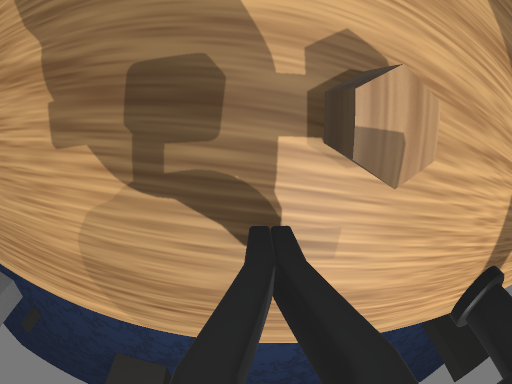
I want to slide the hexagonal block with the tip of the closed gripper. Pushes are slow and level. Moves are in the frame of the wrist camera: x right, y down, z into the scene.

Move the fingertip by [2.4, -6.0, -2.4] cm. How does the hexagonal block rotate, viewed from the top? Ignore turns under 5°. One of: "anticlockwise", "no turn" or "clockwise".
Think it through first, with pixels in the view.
The push goes from [269, 246] to [335, 99].
In the view, it goes mostly up.
The center of mass is at [380, 123]. Projected to the push's height, it's at [374, 121].
The push's line passes left of the center of mass.
Pushing up, left of the center of mass, turns it clockwise.
Answer: clockwise

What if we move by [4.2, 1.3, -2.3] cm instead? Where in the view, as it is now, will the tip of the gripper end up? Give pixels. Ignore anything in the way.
[373, 284]

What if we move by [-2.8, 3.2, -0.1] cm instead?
[212, 307]
